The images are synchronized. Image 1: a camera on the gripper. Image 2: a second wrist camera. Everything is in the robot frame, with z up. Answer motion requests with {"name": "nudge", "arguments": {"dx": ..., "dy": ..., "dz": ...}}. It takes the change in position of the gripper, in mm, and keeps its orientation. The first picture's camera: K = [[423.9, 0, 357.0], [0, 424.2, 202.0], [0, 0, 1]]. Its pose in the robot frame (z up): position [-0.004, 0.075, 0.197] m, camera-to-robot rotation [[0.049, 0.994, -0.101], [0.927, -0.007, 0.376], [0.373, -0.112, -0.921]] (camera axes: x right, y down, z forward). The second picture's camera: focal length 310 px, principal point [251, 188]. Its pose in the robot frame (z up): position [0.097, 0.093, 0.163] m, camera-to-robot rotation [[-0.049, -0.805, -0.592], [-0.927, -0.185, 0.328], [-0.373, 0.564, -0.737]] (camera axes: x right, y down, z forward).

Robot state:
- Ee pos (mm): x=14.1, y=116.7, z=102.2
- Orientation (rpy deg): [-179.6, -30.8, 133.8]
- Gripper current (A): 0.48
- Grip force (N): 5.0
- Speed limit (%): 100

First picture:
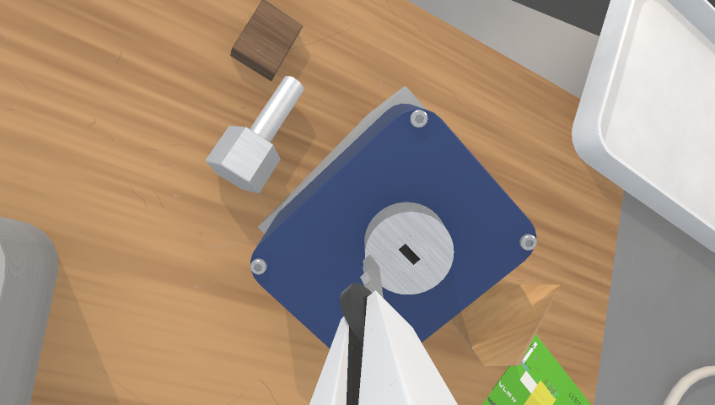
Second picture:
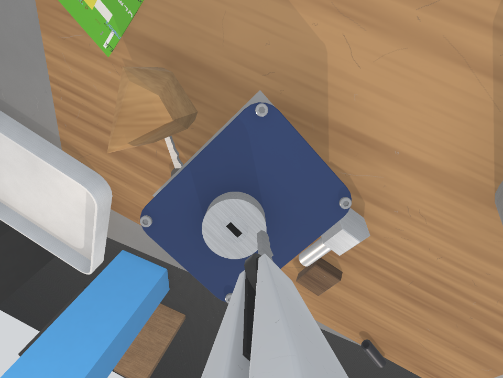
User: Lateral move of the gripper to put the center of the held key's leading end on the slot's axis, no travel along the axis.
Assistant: {"name": "nudge", "arguments": {"dx": 0.9, "dy": 12.4, "dz": 4.9}}
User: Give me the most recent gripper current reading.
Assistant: 0.48 A
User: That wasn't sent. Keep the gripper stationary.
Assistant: {"name": "nudge", "arguments": {"dx": 0.0, "dy": 0.0, "dz": 0.0}}
